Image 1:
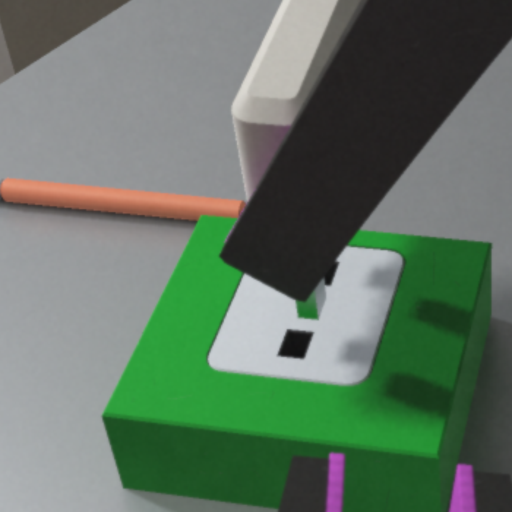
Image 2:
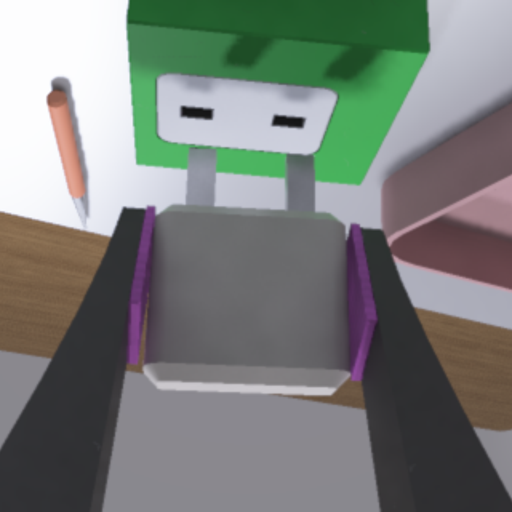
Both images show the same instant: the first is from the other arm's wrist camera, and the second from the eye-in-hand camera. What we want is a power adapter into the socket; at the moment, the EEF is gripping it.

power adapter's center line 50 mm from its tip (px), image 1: [299, 47]
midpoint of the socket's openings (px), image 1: [309, 307]
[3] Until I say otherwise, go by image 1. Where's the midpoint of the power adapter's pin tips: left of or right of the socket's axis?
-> right
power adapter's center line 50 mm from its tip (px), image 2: [246, 376]
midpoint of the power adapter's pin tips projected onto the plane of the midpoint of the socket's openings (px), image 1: [331, 316]
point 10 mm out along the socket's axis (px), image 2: [240, 154]
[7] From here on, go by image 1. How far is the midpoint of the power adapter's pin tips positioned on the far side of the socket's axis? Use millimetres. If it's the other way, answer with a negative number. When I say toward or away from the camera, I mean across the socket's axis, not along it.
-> -3.7
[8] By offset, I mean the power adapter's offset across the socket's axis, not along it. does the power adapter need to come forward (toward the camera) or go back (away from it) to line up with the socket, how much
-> back, 3.7 mm
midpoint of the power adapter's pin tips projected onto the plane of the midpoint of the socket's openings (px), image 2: [254, 107]
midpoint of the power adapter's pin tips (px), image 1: [326, 270]
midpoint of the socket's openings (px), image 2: [242, 117]
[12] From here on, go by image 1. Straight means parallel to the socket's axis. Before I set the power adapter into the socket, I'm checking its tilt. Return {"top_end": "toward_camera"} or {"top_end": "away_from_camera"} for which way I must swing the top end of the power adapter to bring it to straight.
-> {"top_end": "away_from_camera"}
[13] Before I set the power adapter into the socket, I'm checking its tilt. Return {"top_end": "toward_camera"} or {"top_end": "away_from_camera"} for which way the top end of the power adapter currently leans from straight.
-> {"top_end": "toward_camera"}
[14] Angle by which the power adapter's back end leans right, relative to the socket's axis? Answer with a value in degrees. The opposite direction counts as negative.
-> -1
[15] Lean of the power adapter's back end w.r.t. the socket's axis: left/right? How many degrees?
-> left, 1 deg
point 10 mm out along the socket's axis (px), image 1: [304, 269]
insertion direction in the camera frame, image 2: [0.06, -0.90, 0.44]
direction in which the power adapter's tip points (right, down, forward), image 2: [0.02, -0.90, 0.44]
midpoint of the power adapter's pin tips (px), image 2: [251, 153]
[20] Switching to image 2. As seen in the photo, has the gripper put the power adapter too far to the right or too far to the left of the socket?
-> It has put it too far to the right.
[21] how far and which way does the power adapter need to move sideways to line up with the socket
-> 2.5 mm left
